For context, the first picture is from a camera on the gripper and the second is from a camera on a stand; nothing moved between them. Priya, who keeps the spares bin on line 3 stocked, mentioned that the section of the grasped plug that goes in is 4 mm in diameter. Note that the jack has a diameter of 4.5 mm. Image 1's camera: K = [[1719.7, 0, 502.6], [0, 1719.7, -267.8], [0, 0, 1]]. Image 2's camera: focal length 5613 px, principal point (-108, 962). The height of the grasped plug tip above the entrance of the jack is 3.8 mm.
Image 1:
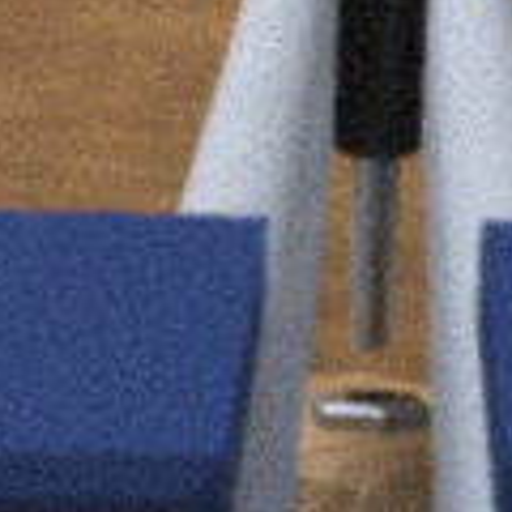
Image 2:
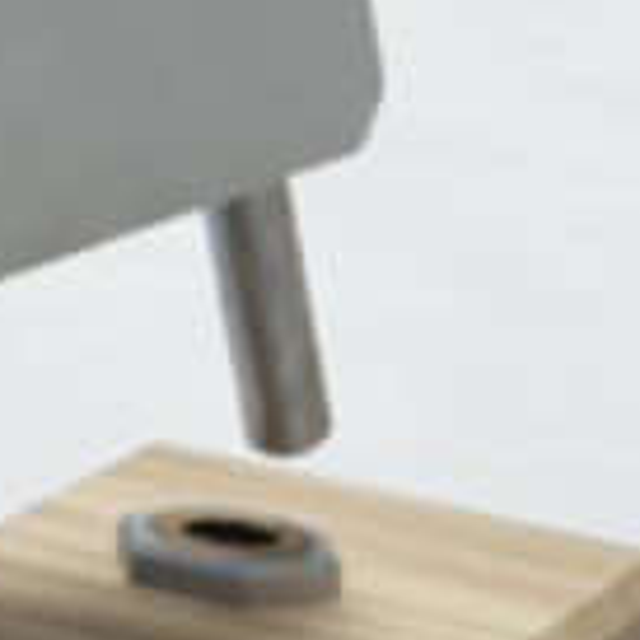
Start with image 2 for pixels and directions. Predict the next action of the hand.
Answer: Tilt the grasped plug's top 16° to the right and 9° further from the camera, pivoting on its bottom. Move the grasped plug 2.1 mm to the left and 1.6 mm nearer to the camera. Then slide it straight in.
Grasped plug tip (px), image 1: (369, 344)
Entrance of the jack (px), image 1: (371, 397)
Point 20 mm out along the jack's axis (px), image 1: (381, 151)
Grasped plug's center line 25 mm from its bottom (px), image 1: (380, 62)
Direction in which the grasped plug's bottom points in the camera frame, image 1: [-0.05, 0.99, 0.14]
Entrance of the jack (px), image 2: (231, 533)
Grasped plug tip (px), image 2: (292, 446)
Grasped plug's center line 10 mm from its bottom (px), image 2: (252, 235)
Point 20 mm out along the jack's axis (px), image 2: (287, 83)
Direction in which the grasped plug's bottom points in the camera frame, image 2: [0.20, 0.86, 0.46]
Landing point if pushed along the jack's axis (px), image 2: (281, 529)
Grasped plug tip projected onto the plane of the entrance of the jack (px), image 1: (367, 391)
